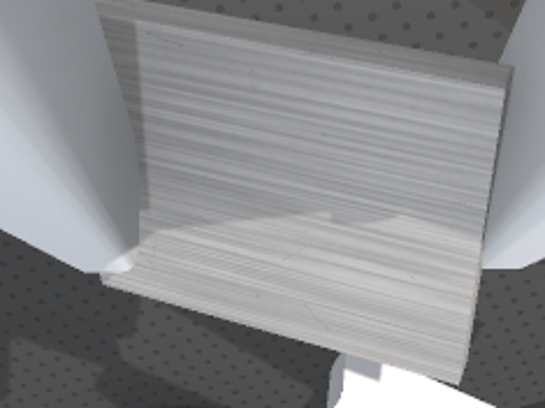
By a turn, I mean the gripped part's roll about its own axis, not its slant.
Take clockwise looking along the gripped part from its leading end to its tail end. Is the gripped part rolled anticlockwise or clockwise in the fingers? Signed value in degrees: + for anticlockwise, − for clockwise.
+22

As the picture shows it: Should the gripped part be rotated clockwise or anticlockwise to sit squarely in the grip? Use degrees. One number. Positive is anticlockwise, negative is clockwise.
+22

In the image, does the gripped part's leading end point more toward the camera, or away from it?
away

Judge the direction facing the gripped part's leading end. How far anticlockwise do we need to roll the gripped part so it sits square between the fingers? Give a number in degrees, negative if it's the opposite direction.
-22
